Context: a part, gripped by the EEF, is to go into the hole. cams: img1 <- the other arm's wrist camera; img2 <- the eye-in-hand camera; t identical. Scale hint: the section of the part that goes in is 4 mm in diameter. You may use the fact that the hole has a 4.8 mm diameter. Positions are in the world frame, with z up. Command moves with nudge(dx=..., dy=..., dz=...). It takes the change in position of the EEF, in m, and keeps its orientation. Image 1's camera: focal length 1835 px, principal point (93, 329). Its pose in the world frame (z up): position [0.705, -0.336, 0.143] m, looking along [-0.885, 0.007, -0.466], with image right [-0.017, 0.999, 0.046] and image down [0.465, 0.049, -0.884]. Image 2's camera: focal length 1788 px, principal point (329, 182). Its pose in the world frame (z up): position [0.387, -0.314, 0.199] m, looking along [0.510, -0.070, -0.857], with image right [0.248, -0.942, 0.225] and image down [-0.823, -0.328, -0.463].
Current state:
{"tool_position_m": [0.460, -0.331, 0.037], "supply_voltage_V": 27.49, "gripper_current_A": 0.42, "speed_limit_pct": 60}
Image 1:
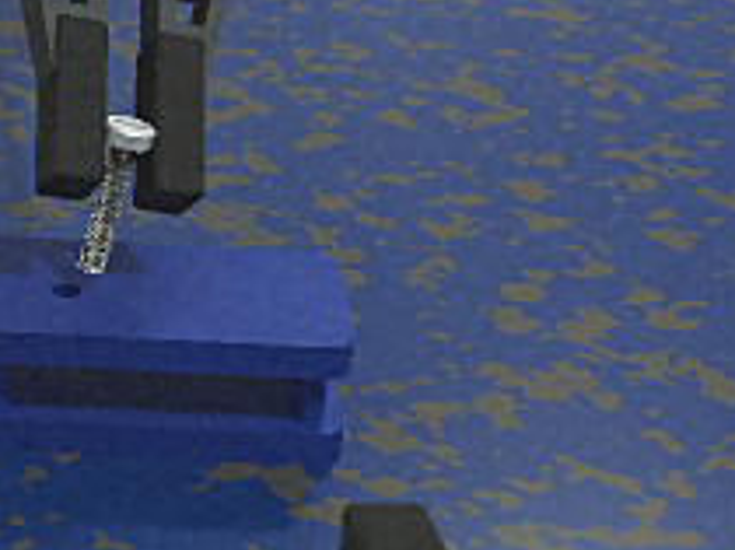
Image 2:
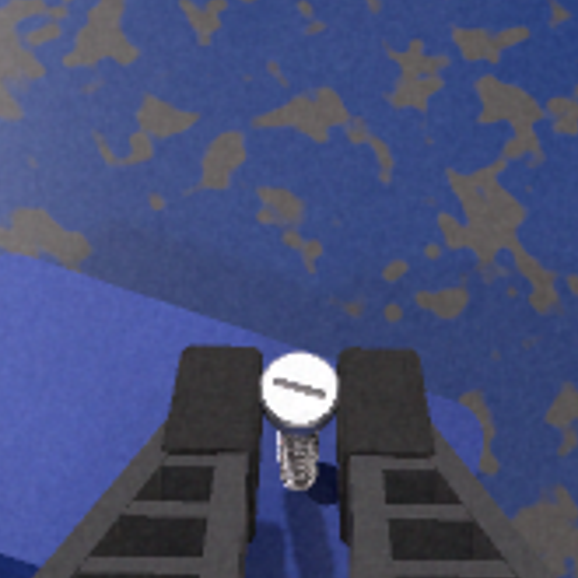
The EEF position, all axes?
[0.460, -0.331, 0.037]
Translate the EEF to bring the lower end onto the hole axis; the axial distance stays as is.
nudge(dx=0.001, dy=-0.003, dz=0.000)
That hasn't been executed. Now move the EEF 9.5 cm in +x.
nudge(dx=0.095, dy=0.000, dz=0.000)
